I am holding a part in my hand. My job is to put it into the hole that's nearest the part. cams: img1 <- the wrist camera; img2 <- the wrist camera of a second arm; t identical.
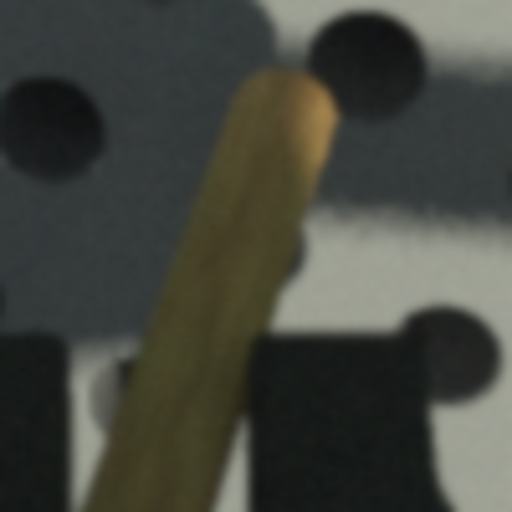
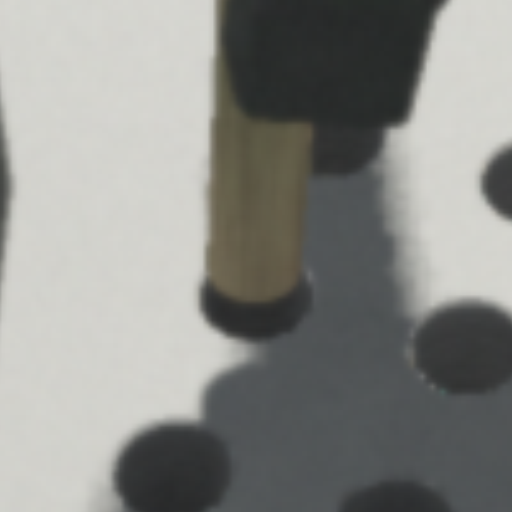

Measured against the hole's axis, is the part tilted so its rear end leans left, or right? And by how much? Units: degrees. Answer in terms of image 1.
Left, 1 degree

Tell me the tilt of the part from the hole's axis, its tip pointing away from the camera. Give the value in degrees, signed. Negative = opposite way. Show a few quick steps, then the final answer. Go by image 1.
Tip at (285, 109)
30 mm back along its center line: (186, 397)
If it were straight, that would be at (211, 353)
The difference has a component of 50.3 px away from the camera
At about 16.49 px/mm, that's 50.3 / 16.49 = 3.1 mm
Its rear end leans asin(3.1 / 30) = 6° that way, so its tip points toward the camera
Answer: -6

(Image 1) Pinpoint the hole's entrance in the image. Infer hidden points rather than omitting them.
(364, 68)

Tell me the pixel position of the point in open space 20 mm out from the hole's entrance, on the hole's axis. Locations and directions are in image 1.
(330, 208)

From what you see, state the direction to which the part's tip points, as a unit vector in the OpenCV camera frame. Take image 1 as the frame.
[0.21, -0.56, 0.80]

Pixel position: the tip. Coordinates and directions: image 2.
(253, 269)

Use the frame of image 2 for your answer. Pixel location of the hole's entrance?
(255, 293)

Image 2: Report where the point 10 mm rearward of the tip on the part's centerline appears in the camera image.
(258, 172)

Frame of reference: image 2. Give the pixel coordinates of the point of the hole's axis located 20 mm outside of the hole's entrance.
(235, 95)

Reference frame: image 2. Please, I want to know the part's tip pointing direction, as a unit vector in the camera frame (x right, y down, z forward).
[-0.08, 0.68, 0.73]

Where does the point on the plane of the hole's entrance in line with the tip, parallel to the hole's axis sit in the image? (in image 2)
(260, 341)

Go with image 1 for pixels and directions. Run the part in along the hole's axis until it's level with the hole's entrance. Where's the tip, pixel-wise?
(299, 60)

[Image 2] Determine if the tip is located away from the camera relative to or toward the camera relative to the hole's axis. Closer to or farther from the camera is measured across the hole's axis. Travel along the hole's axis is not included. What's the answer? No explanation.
Toward

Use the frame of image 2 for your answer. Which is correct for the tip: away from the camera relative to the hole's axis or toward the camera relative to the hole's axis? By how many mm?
Toward, 4.2 mm
